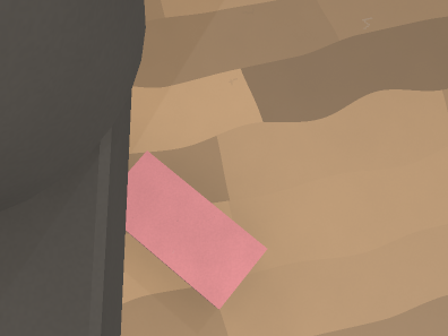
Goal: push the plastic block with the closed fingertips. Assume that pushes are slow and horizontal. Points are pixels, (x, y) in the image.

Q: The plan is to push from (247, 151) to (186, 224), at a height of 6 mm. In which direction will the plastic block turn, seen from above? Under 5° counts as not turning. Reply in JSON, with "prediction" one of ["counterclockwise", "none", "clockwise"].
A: {"prediction": "none"}
